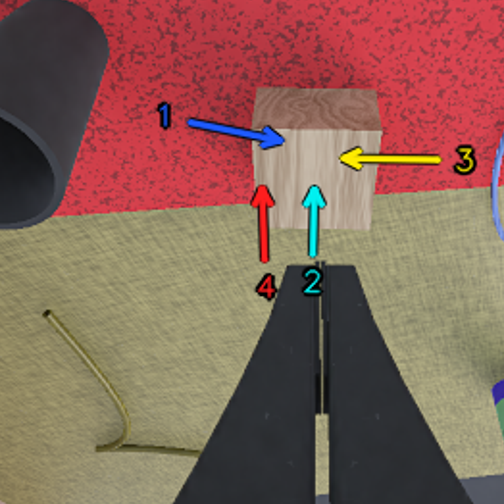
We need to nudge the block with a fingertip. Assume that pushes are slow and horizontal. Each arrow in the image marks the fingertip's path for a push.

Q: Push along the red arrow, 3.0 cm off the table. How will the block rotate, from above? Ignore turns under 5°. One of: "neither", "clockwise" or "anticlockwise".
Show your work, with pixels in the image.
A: The push goes from (264, 259) to (262, 188).
In the image, it goes mostly up.
The center of mass is at (315, 160). Projected to the push's height, it's at (315, 175).
The push's line passes left of the center of mass.
Pushing up, left of the center of mass, turns it clockwise.
Answer: clockwise
